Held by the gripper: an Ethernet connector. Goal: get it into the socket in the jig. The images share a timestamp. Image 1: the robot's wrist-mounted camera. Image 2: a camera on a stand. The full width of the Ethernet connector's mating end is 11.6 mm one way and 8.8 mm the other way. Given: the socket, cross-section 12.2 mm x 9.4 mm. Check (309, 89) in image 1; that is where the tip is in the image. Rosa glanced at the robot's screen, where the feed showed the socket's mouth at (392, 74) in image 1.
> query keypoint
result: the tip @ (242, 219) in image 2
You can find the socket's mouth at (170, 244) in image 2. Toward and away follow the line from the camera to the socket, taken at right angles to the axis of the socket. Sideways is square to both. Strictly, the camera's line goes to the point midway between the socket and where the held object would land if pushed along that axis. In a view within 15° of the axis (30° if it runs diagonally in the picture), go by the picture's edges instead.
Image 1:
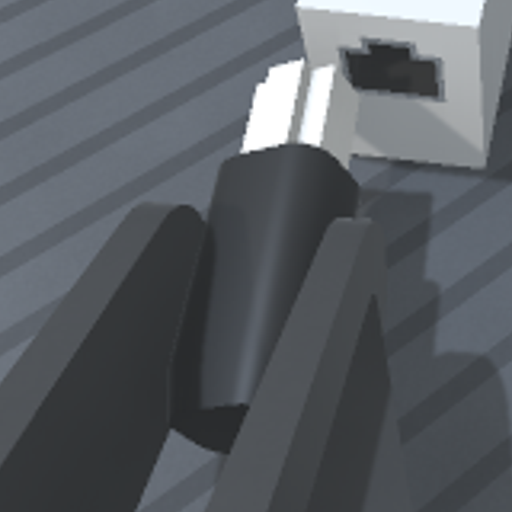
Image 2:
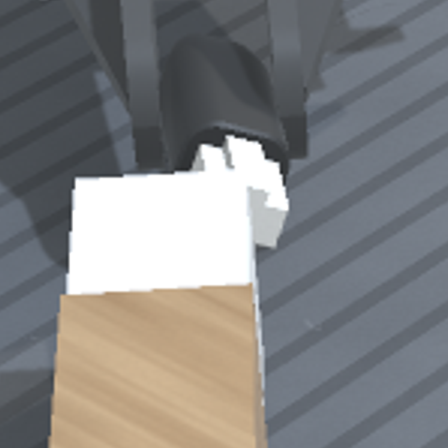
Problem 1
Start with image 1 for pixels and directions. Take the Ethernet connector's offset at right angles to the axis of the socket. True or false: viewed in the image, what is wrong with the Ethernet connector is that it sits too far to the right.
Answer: False
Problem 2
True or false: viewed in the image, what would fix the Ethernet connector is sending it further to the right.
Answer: True
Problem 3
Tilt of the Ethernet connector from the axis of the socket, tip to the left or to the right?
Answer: Left
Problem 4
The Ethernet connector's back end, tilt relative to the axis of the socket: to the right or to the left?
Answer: Right
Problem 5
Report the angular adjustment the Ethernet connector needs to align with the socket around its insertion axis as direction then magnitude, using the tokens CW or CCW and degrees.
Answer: CW 22
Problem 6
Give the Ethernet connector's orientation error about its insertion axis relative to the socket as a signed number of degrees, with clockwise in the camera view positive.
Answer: -22°
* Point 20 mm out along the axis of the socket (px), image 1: (359, 191)
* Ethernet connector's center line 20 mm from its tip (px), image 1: (284, 211)
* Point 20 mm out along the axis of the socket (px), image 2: (171, 178)
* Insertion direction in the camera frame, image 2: [0.10, 0.54, -0.84]
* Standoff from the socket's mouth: 5 mm
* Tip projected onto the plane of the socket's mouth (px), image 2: (242, 235)
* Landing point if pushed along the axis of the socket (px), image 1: (318, 63)
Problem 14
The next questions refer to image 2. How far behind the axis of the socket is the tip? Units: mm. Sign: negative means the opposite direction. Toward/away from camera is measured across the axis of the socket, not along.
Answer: -2
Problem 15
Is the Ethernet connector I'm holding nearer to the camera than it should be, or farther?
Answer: It's nearer than it should be.
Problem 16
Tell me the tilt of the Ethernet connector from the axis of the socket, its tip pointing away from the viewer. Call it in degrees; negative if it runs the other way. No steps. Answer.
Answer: -1
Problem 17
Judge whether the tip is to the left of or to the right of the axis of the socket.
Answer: Right
